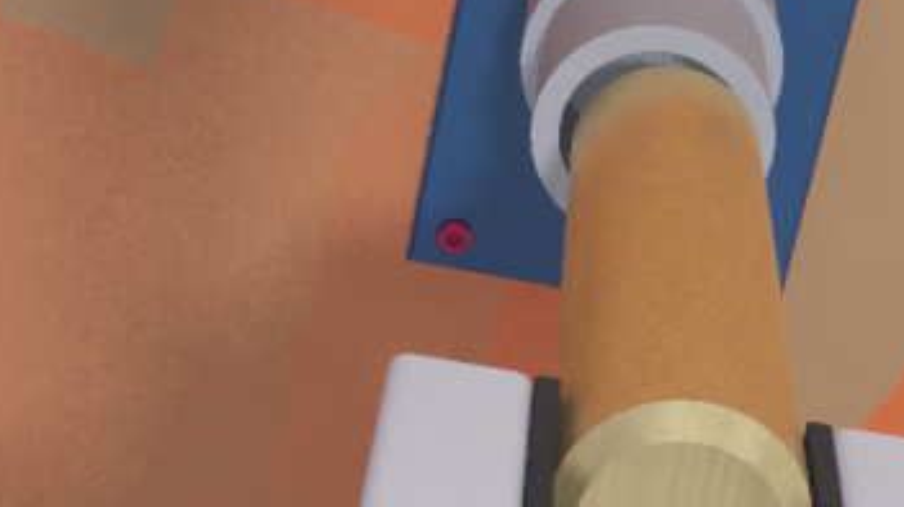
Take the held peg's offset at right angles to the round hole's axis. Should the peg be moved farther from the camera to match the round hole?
No
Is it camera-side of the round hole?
No.
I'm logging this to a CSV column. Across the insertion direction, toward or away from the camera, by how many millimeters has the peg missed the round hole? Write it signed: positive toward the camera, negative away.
-1
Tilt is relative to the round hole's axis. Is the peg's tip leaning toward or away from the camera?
It's leaning away from the camera.
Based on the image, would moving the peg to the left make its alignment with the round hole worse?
No
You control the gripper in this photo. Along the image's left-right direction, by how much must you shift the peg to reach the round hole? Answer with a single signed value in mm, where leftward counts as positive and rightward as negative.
+1 mm
